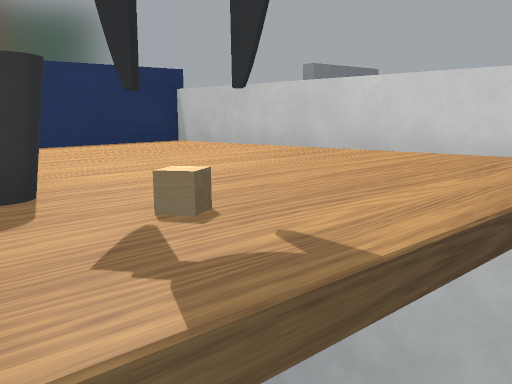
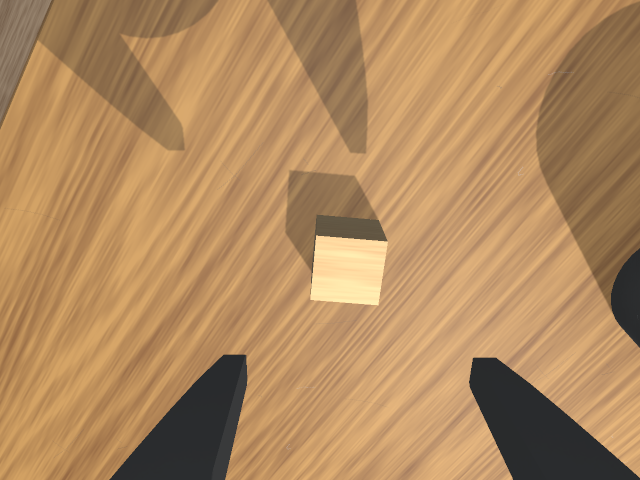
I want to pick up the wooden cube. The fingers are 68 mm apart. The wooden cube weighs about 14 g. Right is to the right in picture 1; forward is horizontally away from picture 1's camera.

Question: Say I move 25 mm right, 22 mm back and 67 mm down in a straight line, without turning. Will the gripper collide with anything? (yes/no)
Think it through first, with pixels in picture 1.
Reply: Path of the gripper's tip: [184, 89] to [221, 194]
Height above the table: 80 mm to 13 mm
After 58 mm, a finger hits the wooden cube at [160, 170].
Answer: yes
